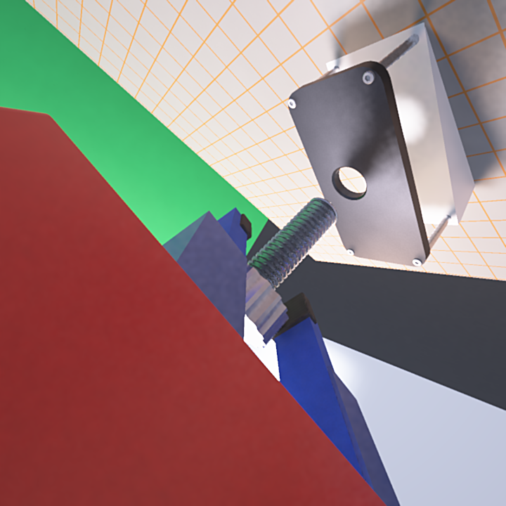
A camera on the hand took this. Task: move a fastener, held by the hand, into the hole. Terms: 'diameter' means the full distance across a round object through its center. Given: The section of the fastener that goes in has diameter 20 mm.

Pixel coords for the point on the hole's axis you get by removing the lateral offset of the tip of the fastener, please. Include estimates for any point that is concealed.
(323, 210)

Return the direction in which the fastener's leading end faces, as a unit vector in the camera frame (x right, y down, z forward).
[0.65, -0.64, 0.40]

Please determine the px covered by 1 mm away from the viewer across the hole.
1.2

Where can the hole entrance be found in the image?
(348, 184)

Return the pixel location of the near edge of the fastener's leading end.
(331, 203)

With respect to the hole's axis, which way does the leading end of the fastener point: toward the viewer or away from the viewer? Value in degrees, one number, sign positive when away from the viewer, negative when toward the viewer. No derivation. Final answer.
0

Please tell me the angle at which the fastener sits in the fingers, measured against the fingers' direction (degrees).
54°

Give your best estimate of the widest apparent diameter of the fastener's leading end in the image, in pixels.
31 px

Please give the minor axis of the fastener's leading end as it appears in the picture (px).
20 px

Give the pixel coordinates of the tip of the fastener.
(323, 210)

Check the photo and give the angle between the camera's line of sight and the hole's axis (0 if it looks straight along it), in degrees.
46°

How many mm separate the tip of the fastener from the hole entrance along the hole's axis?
27.9 mm

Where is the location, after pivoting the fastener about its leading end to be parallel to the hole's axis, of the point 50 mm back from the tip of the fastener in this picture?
(269, 267)

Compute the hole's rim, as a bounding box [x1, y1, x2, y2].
[333, 168, 364, 198]

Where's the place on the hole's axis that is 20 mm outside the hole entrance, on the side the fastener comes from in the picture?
(330, 202)

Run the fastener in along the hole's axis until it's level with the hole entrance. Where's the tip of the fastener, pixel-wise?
(349, 183)
